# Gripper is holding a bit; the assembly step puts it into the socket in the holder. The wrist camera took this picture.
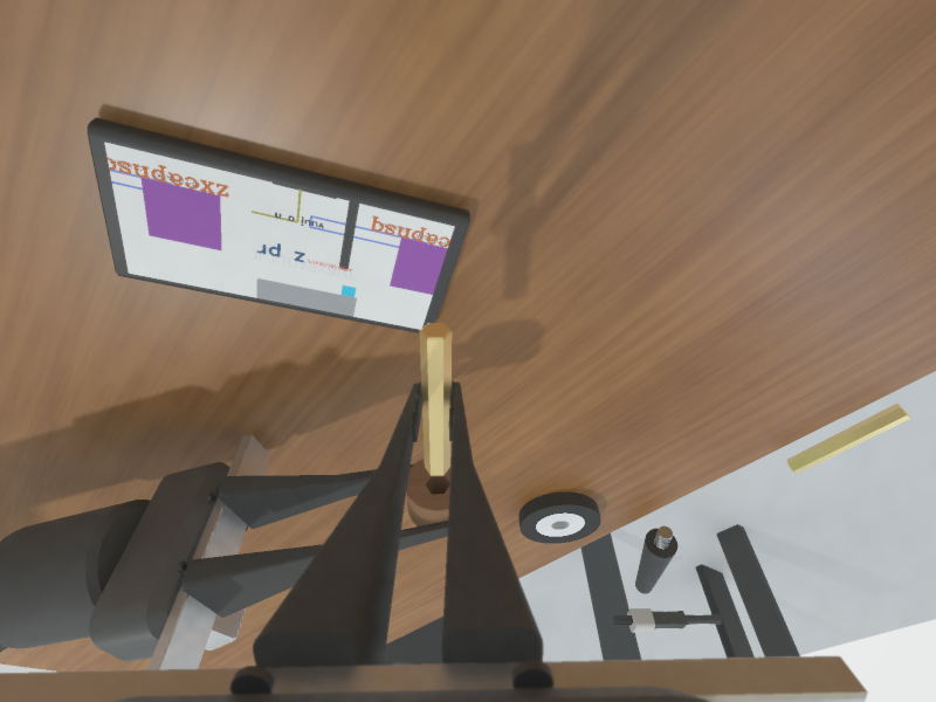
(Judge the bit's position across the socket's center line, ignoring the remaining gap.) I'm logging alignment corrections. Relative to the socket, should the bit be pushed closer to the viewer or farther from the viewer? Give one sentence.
It should be pushed farther from the viewer.
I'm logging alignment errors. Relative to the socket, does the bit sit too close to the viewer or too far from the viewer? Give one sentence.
It sits too close to the viewer.
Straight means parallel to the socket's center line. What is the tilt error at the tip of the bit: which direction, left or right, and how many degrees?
Left, 2°
